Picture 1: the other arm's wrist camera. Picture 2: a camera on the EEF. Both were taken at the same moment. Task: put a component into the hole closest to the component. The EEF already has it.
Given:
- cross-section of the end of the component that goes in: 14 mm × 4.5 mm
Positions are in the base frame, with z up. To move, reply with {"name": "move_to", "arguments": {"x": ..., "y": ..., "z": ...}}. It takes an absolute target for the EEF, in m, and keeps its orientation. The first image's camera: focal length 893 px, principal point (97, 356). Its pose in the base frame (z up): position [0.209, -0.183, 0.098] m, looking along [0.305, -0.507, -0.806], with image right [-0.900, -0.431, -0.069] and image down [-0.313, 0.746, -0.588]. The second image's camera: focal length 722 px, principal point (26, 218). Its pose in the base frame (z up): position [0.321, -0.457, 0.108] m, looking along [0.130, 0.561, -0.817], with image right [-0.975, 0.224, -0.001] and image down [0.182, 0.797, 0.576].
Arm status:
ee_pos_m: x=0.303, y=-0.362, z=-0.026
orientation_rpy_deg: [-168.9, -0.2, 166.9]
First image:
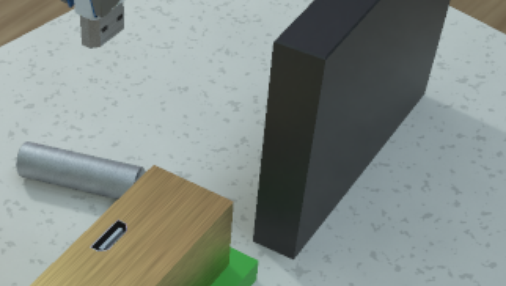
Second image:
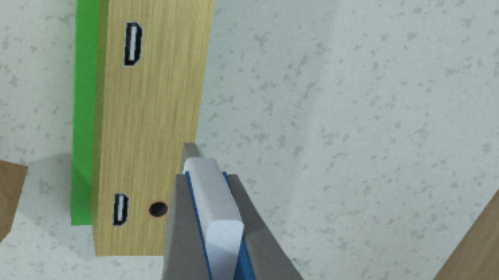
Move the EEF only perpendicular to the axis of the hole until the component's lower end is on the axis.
{"name": "move_to", "arguments": {"x": 0.307, "y": -0.363, "z": -0.026}}
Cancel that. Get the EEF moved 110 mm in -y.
{"name": "move_to", "arguments": {"x": 0.303, "y": -0.472, "z": -0.026}}
